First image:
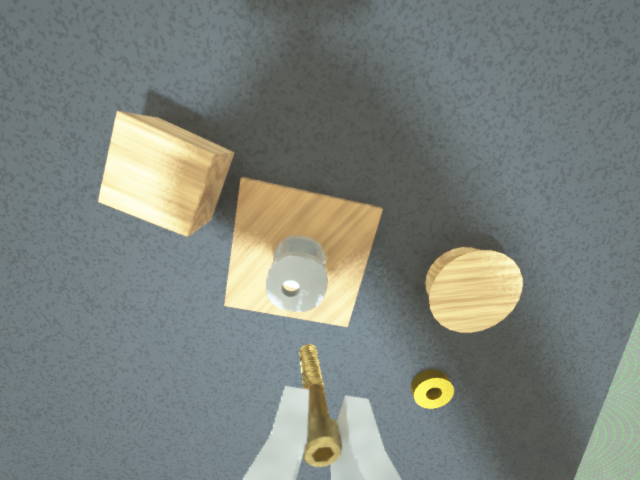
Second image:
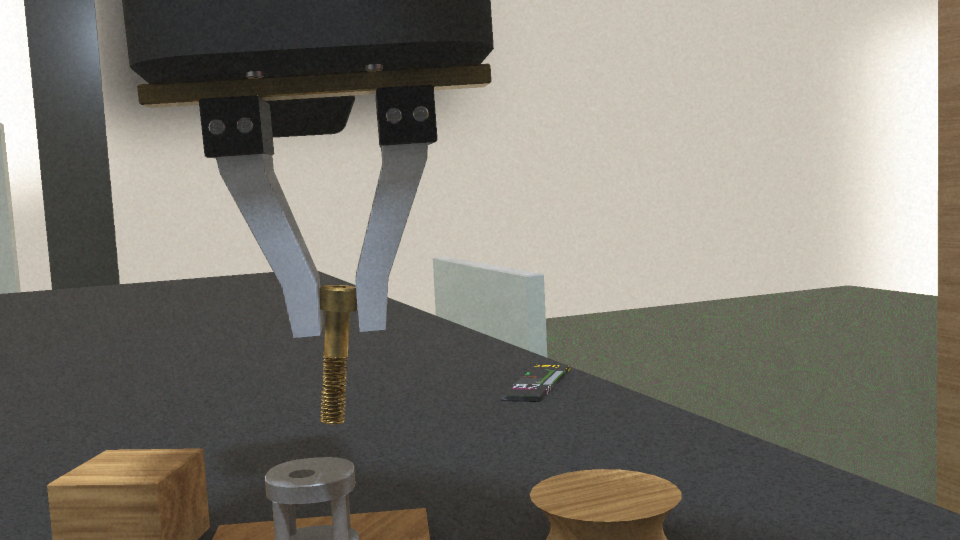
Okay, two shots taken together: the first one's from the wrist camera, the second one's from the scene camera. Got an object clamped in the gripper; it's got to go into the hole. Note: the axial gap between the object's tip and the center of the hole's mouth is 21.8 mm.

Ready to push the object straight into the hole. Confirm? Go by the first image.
No. Tilt the object's rear end 6.6 deg to the left, pivoting on its tip. Shift the object 10.5 mm to the left and 18.2 mm toward the viewer. Then push it straight in.
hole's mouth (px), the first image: (290, 288)
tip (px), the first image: (308, 350)
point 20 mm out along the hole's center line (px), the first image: (287, 311)
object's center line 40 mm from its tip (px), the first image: (321, 440)
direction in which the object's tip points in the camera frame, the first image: [-0.14, -0.33, 0.93]
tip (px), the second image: (332, 421)
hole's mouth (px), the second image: (301, 473)
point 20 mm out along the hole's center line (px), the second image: (297, 416)
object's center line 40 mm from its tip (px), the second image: (338, 299)
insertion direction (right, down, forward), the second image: [0.05, 0.99, 0.10]
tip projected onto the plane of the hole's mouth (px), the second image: (336, 486)
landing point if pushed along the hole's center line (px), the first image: (308, 321)

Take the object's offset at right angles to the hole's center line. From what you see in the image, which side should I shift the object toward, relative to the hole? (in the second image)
The left

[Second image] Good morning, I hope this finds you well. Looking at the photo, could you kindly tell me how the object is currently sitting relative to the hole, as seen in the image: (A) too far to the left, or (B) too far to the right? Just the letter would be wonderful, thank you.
B

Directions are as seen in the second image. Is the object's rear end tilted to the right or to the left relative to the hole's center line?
right

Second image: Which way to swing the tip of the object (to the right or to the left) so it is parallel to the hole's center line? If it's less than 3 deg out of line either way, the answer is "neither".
right
